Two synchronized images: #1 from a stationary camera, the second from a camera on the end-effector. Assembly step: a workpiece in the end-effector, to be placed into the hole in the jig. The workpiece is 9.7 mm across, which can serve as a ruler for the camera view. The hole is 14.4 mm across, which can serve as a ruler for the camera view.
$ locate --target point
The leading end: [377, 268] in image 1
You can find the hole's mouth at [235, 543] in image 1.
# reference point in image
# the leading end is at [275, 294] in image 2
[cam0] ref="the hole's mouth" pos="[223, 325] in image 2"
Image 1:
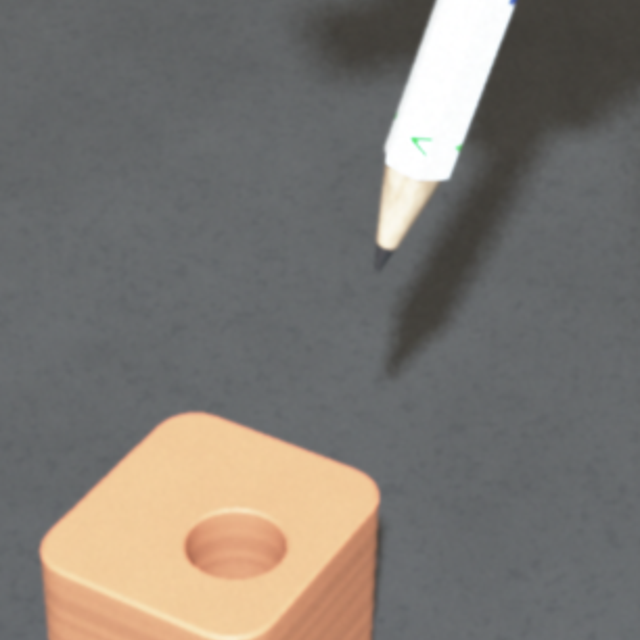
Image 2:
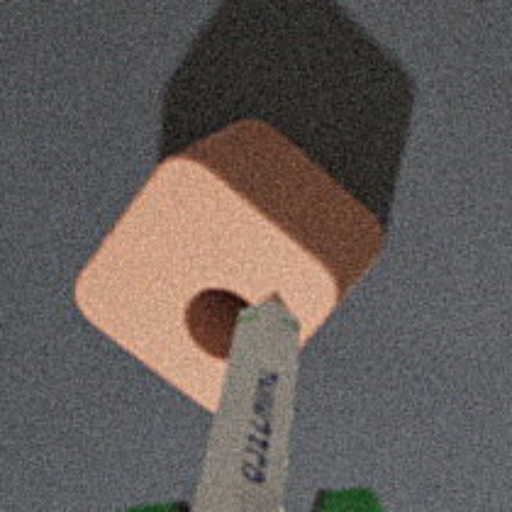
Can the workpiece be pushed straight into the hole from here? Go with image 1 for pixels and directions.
No. Tilt the workpiece's tail end 15.5° left and 4.2° to the near side, pivoting on its leading end. Shift the workpiece 18.9 mm left and 22.6 mm to the near side. Then push it straight in.
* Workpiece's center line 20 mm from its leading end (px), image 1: [423, 142]
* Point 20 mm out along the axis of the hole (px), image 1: [234, 432]
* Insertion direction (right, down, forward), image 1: [0.02, 0.75, 0.67]
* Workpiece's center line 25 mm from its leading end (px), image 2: [266, 350]
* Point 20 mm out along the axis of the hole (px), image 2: [179, 364]
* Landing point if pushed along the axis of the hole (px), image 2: [334, 238]
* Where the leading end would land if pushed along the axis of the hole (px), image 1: [369, 445]
